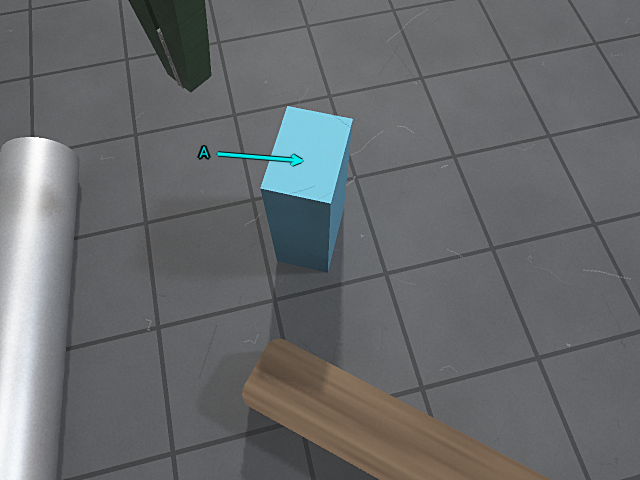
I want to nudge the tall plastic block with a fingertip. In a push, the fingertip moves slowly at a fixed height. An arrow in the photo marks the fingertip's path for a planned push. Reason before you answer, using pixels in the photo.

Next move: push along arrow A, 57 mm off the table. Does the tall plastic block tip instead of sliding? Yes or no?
Center of mass: (309, 199)
Path: (218, 153) to (300, 160)
The push is 57 mm up, and the edge of the base is 11 mm past the center of mass.
Tipping takes table friction over about 0.2, and most tables have more.
Answer: Yes
